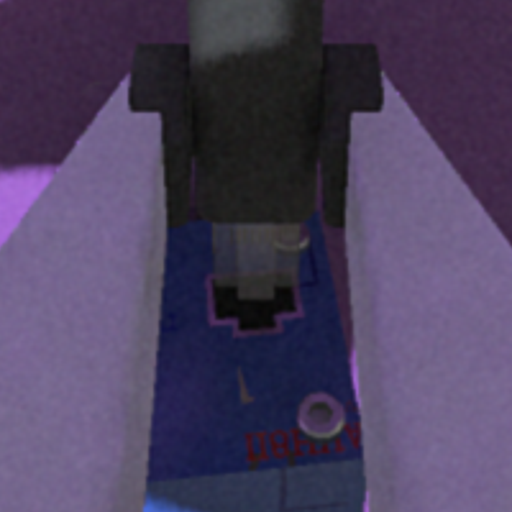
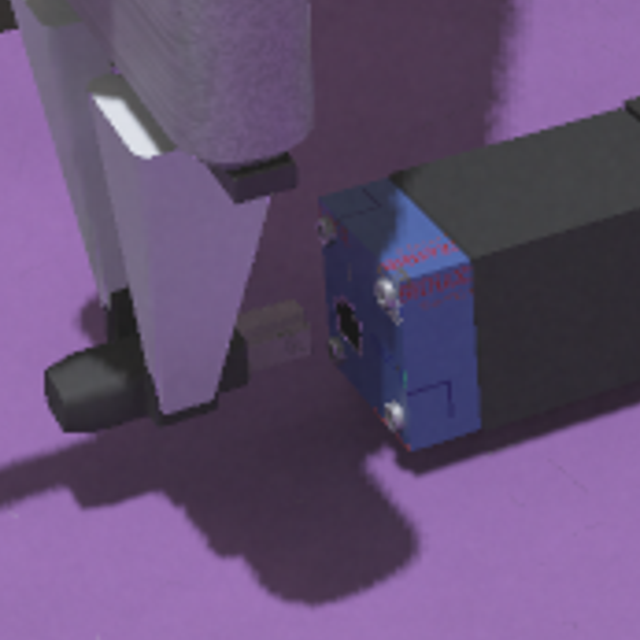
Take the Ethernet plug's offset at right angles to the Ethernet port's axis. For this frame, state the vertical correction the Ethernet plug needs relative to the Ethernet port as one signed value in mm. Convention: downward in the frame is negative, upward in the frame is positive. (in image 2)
-3.0 mm
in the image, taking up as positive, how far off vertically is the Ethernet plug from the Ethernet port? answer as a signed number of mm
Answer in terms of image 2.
+3.0 mm
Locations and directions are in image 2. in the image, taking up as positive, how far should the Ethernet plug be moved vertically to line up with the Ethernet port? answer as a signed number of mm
-3.0 mm
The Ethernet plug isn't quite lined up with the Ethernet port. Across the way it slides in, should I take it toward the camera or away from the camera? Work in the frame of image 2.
away
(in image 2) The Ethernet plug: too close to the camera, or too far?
Too close
